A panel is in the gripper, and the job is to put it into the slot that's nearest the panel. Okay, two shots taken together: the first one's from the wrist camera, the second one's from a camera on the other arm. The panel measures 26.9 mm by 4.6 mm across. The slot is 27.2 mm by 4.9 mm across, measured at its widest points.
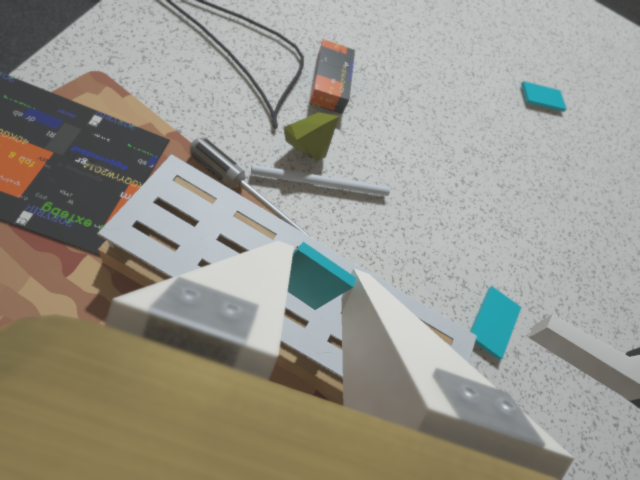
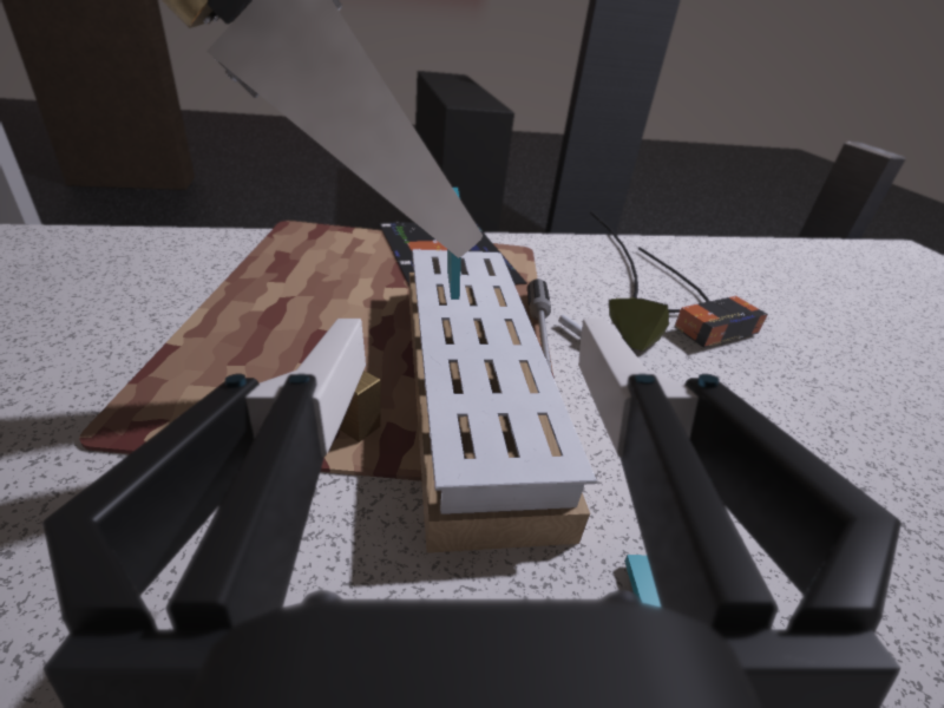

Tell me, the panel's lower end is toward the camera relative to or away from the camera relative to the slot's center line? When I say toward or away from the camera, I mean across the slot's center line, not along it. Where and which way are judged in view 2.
away

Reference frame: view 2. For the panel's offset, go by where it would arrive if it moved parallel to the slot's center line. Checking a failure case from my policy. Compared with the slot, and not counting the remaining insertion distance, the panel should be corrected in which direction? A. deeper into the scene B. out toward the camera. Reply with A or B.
B

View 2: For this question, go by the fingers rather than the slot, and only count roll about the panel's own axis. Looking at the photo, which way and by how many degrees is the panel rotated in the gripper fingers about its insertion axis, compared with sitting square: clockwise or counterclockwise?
clockwise, 12°

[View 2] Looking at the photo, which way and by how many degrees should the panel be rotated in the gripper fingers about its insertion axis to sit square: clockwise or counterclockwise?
counterclockwise, 12°

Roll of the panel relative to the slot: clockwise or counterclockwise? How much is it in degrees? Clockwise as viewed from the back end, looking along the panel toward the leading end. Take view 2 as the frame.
clockwise, 1 degree

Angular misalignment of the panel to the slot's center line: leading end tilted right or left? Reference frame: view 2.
right

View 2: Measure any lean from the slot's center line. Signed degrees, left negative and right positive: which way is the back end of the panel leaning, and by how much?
-3°

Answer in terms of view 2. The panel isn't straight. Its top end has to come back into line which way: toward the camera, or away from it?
away

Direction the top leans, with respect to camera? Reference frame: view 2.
Toward the camera.
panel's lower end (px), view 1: (294, 291)
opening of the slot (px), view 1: (285, 312)
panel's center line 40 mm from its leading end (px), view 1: (322, 269)
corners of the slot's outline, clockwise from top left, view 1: (266, 295), (309, 321), (305, 328), (262, 303)
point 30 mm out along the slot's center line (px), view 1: (299, 293)
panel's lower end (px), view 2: (453, 285)
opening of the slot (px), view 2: (447, 330)
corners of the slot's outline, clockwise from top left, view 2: (441, 317), (449, 317), (454, 344), (445, 344)
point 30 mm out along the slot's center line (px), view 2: (451, 281)
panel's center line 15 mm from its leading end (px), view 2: (453, 260)
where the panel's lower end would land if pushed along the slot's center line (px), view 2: (449, 328)
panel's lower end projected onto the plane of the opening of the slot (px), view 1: (283, 308)

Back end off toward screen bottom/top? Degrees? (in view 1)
Toward screen bottom, 6°

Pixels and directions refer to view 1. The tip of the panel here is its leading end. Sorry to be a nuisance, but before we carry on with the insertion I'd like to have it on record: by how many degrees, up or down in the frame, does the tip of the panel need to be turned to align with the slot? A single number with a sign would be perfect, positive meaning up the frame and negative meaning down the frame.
-6°
